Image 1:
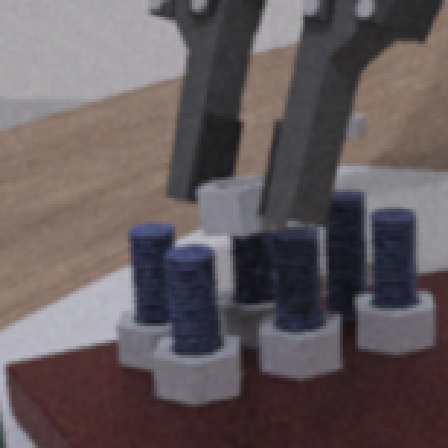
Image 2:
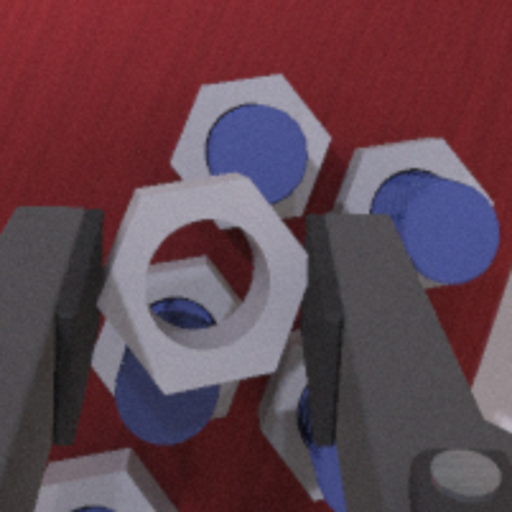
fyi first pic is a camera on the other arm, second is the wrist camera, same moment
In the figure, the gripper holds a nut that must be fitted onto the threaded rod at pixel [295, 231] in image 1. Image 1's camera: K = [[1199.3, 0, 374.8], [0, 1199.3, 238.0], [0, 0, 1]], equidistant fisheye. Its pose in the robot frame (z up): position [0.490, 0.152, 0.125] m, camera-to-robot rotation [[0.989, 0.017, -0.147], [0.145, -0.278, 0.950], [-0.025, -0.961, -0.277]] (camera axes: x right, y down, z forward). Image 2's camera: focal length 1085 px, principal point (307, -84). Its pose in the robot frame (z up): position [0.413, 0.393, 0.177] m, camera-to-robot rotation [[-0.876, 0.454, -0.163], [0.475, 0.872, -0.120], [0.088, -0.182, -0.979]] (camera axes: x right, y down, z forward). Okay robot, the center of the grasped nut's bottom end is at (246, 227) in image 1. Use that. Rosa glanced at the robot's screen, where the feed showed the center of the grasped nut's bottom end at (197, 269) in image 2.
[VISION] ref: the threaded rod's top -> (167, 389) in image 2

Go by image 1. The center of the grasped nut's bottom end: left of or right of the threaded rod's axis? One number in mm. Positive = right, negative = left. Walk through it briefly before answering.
Leading end at (246, 227), threaded rod at (295, 231)
Gap along the axis ≈ 3.8 mm
Pushed straight on, it lands at (247, 243)
Its miss has a component of 48.5 px left
Scale that way ≈ 4.31 px/mm
Offset = 48.5 / 4.31 = 11.3 mm
Answer: -11.3

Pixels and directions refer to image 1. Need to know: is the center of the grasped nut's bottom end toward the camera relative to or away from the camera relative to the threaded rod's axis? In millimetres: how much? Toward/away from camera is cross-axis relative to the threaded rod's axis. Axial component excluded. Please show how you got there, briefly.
Image 1: leading end at (246, 227), threaded rod at (295, 231)
Image 2: leading end at (197, 269), threaded rod at (167, 389)
Let g be the gap along the axis, d the offset away from image 1's camera, and s the offset to the right in image 1
s ≈ -11.3 mm
In image 1 it looks 1.6 mm out along the axis: 0.96 g + 0.27 d + 0.01 s = 1.6
In image 2 it looks 1.2 mm across the axis (right is positive): 0.77 d - 0.63 s = 1.2
Solving: g = 3.9 mm, d = -7.7 mm
Answer: toward, 7.7 mm

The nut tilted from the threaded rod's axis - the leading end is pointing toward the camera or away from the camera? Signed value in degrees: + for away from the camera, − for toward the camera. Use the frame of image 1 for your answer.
-5
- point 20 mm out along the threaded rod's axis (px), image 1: (292, 148)
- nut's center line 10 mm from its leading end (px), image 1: (241, 184)
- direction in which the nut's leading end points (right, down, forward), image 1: [0.11, 0.97, 0.20]
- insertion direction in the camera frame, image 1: [0.02, 0.96, 0.28]
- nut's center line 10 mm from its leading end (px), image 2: (207, 283)
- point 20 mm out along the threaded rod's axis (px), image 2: (158, 442)
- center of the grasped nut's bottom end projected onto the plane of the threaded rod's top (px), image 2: (197, 264)

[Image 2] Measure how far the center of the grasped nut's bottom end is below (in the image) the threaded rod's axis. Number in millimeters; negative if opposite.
-13.3

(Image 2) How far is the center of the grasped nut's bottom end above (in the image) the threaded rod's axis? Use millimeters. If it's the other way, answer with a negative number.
13.3
